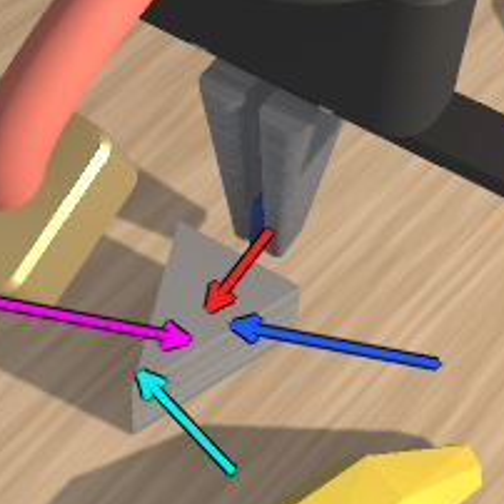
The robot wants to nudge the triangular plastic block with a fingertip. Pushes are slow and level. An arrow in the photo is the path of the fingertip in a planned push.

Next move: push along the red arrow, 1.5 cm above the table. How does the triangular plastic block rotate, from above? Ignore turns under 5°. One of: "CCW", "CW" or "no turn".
no turn
